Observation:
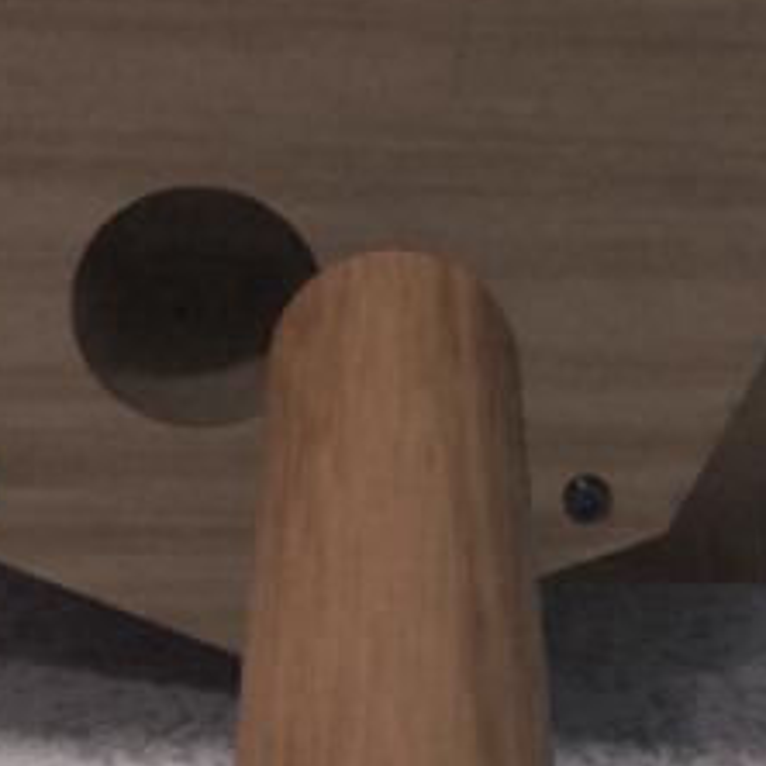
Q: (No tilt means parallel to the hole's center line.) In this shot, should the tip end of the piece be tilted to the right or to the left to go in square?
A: It should be tilted to the left.

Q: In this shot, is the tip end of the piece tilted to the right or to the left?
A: It's tilted to the right.

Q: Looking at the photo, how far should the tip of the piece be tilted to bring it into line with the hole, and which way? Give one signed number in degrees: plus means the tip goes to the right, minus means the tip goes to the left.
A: -3°

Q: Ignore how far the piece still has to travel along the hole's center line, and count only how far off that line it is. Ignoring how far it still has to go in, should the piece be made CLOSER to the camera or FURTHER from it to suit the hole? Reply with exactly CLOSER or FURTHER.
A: FURTHER

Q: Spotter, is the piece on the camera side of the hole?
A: Yes

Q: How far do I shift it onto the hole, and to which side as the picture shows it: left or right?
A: 14.8 mm to the left

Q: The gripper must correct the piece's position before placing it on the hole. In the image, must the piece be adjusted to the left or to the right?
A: To the left

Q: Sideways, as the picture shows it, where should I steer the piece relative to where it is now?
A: Further left
